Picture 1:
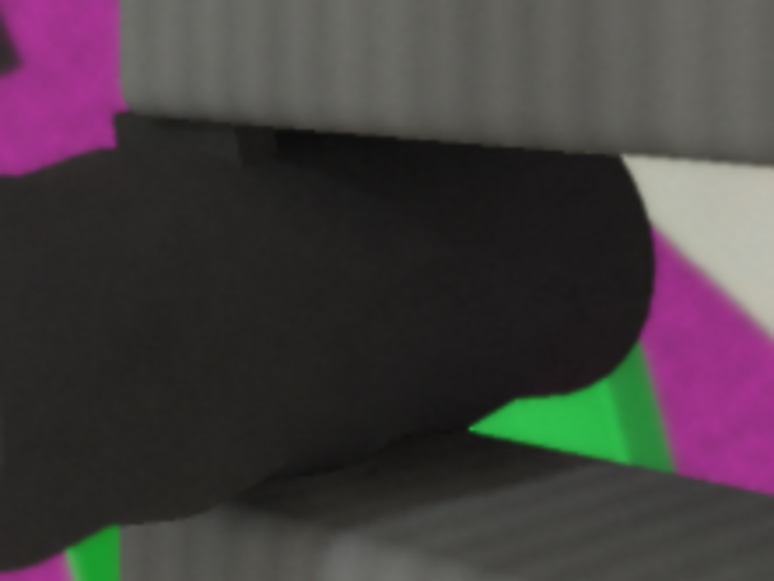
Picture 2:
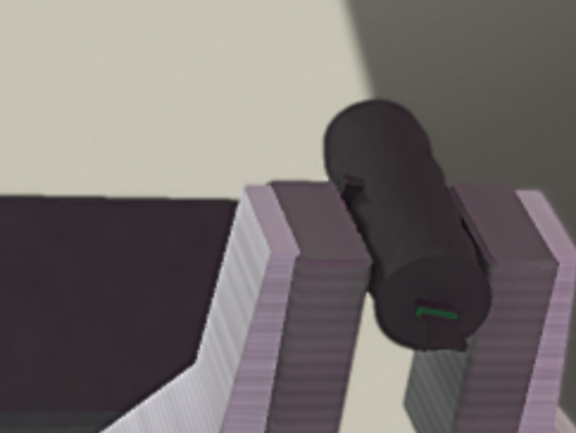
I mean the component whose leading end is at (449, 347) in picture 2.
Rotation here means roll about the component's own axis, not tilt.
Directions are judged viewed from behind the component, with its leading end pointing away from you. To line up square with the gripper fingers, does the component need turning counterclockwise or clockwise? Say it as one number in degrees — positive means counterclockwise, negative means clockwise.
-9.3
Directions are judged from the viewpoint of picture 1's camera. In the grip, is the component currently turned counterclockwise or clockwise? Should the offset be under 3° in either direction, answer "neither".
Counterclockwise
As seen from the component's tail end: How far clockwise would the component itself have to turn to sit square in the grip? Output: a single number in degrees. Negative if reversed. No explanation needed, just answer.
9.3
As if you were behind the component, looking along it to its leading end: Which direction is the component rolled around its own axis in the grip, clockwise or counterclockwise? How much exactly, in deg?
Counterclockwise, 9.3°
